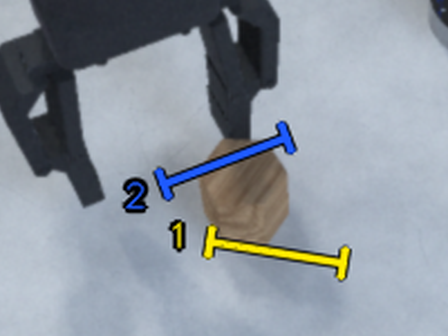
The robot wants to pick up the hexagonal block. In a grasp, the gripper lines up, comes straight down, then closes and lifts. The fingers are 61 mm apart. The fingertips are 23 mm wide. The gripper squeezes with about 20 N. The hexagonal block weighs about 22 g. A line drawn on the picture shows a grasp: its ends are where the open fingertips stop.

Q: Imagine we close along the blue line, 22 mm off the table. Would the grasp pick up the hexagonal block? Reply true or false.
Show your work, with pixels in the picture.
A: Open fingertips: (163, 184) and (286, 137)
Way in: clear.
The fingers overlap it by 13 mm from their tips.
Width at the pads: 34 mm
Once gripped, the pads press on it head-on.
Weight: about 22 g
Center of mass: (244, 193), 13 mm horizontally from the middle of where it's gripped
The pads can hold that.
Answer: true
